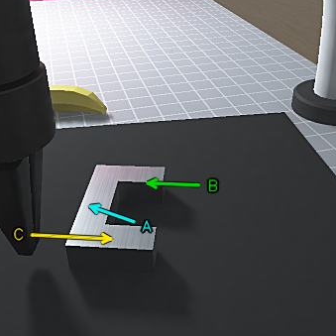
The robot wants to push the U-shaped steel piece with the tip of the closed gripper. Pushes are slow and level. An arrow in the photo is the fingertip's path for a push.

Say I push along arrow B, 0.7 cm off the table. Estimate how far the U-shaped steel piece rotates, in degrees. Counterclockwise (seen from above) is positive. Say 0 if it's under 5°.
14

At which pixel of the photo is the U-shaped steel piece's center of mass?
[114, 212]

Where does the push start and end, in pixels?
From [198, 185] to [148, 183]
